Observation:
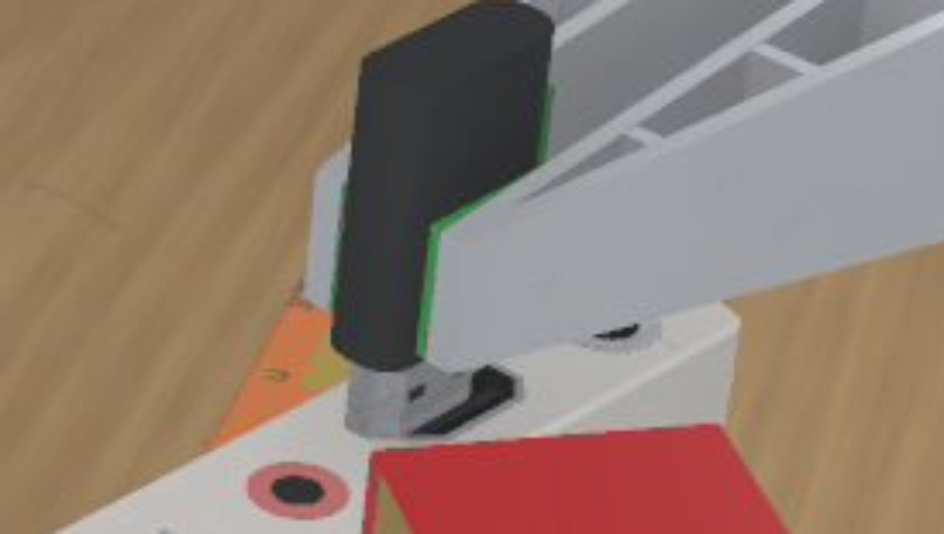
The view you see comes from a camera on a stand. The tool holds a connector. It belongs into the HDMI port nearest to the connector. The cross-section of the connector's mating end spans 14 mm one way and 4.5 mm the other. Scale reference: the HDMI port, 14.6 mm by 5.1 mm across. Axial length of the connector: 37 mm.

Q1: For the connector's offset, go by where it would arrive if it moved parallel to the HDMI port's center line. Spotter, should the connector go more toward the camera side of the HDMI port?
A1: No
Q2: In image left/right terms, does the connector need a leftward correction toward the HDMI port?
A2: No
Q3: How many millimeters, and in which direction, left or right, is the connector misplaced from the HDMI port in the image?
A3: 4 mm, left
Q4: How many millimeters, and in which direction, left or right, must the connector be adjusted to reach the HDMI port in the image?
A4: 4 mm, right
